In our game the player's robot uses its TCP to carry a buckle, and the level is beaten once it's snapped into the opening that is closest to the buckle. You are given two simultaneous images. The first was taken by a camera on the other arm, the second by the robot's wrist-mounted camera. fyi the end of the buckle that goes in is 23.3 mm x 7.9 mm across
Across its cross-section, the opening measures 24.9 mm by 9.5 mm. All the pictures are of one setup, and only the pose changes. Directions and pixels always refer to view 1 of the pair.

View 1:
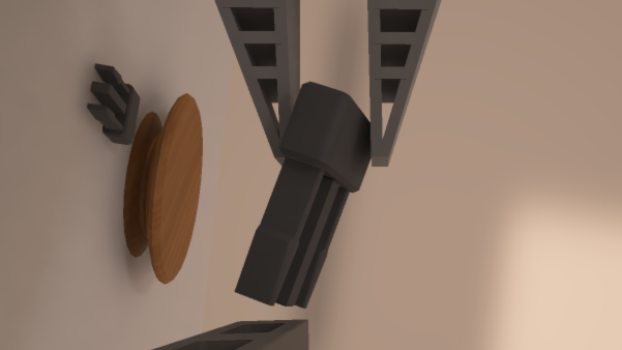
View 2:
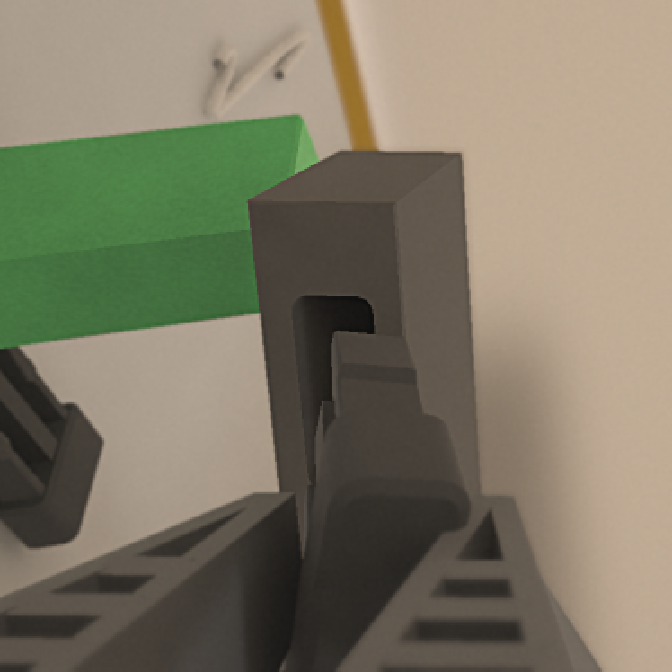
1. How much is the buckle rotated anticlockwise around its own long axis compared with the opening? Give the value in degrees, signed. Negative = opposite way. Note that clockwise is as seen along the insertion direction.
-14

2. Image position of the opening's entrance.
(255, 328)

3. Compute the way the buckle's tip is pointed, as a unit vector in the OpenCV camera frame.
[-0.34, 0.94, -0.05]

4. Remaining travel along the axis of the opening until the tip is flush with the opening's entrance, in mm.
5.5 mm

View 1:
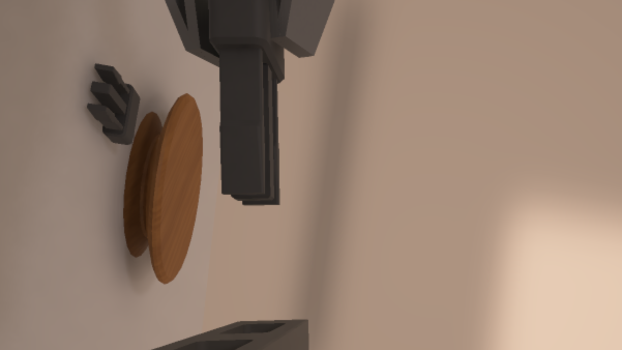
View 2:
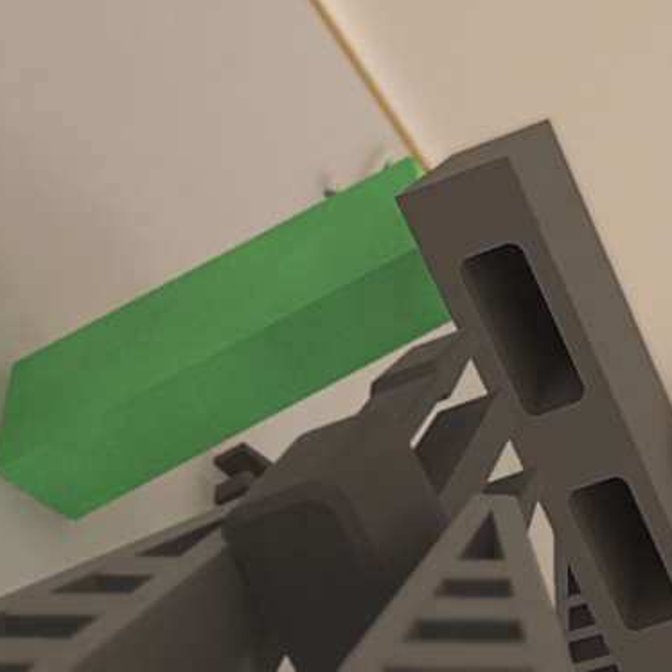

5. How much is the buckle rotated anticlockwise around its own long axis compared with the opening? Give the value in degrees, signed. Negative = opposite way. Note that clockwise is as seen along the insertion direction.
0

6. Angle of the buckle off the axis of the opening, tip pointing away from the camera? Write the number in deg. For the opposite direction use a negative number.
0

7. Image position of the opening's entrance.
(255, 328)

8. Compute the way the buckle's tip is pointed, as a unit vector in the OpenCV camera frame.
[0.03, 1.00, -0.02]

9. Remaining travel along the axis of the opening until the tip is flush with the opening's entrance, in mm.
26.5 mm

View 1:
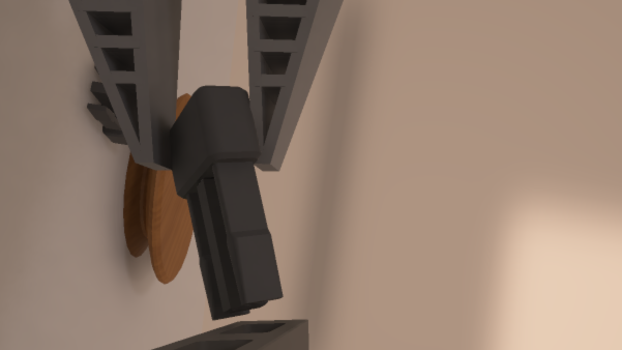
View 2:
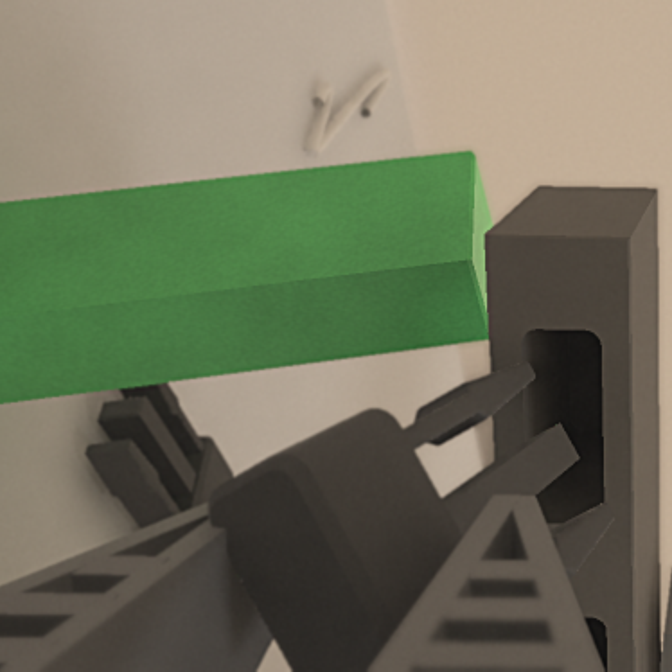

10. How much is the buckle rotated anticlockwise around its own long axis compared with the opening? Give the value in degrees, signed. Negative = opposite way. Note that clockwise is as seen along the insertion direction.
32

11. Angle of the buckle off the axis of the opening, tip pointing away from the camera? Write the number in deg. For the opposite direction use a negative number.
-8

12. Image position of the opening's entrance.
(255, 328)

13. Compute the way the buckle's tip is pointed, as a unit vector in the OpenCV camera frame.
[0.24, 0.96, -0.10]

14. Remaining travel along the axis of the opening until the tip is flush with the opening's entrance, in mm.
4.0 mm

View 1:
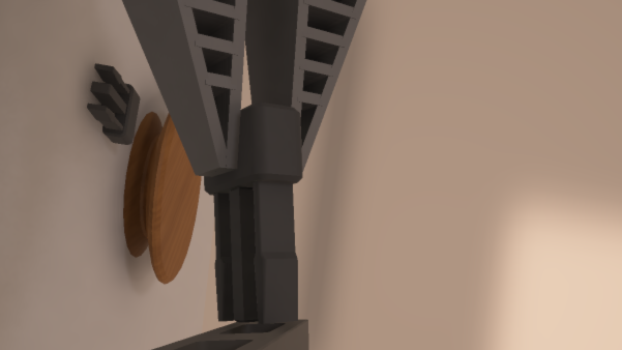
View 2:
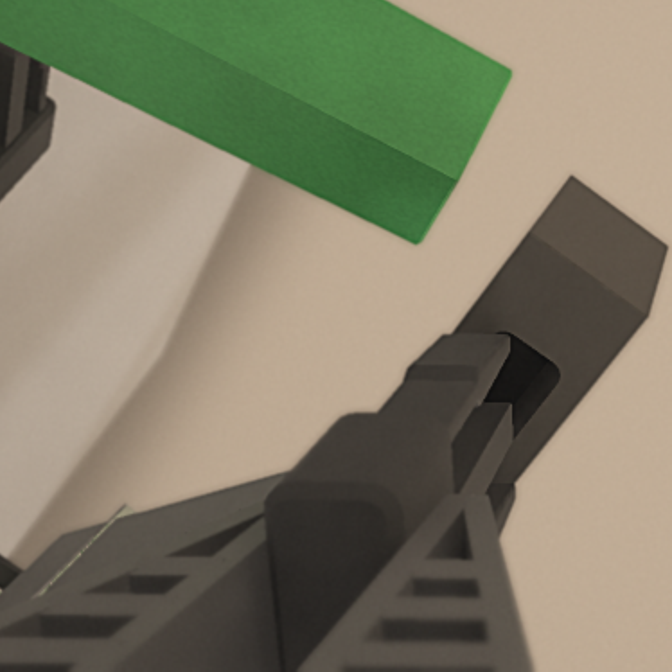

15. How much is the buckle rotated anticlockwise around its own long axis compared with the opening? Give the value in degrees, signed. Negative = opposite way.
37

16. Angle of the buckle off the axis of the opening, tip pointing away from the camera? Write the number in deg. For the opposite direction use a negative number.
0

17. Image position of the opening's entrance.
(255, 328)

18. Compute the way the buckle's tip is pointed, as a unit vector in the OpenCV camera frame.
[0.04, 1.00, -0.02]

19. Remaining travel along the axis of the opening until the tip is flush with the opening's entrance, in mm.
1.3 mm
